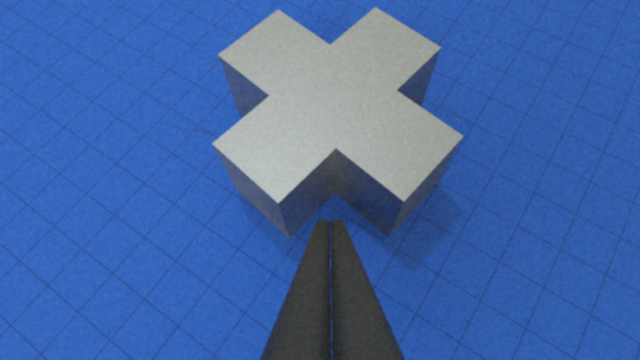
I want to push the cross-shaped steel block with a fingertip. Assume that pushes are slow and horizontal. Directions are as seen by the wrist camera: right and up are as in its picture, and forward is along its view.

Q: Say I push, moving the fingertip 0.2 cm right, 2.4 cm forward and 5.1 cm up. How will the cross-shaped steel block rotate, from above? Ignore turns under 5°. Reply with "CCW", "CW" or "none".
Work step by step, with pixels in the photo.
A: The push goes from (330, 235) to (333, 90).
In the photo, it goes mostly up.
The center of mass is at (332, 122).
The push's line passes through the center of mass.
Pushing up, through the center of mass, slides it with almost no turn.
Answer: none

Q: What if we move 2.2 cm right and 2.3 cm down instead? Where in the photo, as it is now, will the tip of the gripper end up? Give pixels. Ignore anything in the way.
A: (400, 309)

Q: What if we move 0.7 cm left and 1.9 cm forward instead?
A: (308, 228)

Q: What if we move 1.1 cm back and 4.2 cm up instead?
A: (331, 93)
